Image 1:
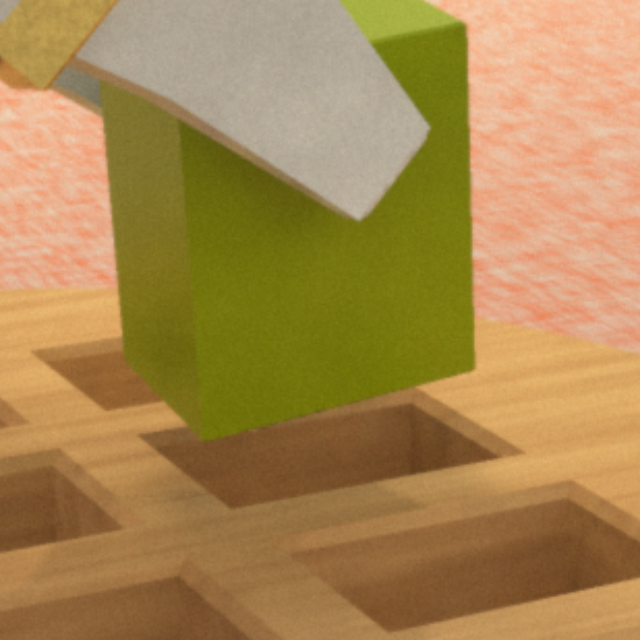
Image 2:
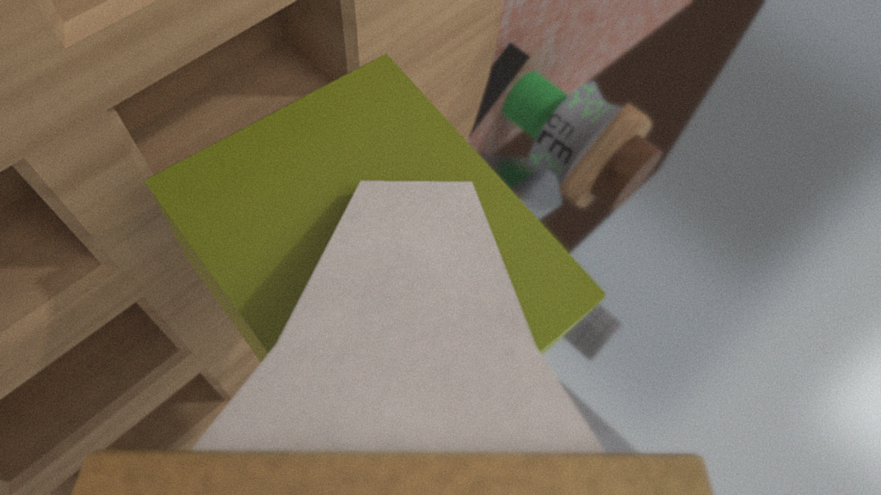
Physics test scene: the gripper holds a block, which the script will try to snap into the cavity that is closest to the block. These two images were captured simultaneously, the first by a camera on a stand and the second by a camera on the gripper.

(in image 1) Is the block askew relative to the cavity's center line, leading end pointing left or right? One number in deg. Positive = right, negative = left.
2
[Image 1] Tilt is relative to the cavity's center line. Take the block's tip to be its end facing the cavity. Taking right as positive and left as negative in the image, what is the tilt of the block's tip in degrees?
2°
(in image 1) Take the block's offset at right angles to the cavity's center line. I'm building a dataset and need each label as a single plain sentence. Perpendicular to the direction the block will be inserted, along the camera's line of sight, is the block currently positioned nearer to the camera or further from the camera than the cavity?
It is positioned nearer to the camera.
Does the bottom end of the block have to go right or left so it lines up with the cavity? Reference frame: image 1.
Right
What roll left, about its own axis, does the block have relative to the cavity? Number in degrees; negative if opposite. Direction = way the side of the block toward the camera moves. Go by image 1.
1
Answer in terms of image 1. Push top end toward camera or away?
away
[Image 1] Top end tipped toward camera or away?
toward
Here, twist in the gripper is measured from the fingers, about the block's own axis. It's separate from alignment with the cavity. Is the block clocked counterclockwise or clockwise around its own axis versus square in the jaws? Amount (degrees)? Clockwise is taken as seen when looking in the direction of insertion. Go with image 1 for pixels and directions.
Counterclockwise, 5°
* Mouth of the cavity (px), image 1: (329, 443)
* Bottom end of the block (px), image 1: (298, 367)
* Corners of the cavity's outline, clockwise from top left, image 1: (152, 436), (410, 392), (510, 451), (237, 502)
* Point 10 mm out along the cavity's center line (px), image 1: (329, 378)
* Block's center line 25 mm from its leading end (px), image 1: (289, 205)
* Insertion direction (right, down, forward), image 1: [0.00, 0.95, 0.30]
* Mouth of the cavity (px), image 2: (259, 106)
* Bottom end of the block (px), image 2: (282, 161)
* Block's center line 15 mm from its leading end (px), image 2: (334, 226)
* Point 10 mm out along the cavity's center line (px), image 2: (295, 138)
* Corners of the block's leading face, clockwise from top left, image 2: (146, 178), (383, 54), (375, 149), (190, 258)
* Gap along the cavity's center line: 0.012 m
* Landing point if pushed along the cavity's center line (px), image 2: (237, 119)
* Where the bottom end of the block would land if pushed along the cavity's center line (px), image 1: (299, 449)
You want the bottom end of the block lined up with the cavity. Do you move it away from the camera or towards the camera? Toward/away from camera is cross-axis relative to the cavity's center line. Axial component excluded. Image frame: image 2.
Away
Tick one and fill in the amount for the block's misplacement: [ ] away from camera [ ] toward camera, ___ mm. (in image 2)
Toward camera, 2 mm
